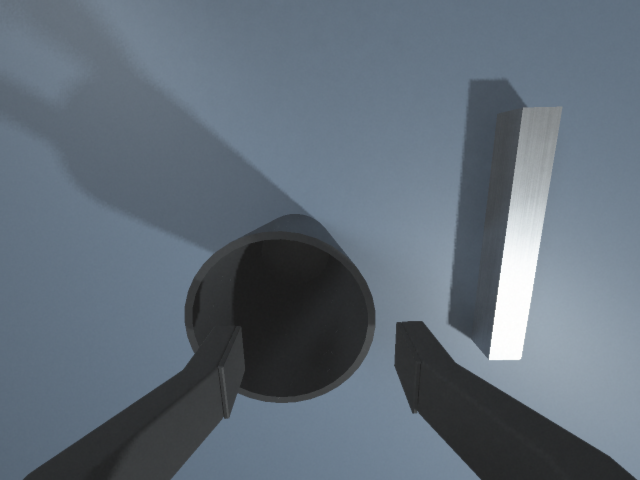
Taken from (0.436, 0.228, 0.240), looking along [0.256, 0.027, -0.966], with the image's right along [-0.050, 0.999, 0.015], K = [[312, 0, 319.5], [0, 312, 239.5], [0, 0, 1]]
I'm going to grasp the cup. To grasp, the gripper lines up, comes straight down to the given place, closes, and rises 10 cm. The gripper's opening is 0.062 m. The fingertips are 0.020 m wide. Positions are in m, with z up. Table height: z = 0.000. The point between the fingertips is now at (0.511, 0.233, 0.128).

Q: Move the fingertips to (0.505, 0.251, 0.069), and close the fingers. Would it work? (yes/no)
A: yes
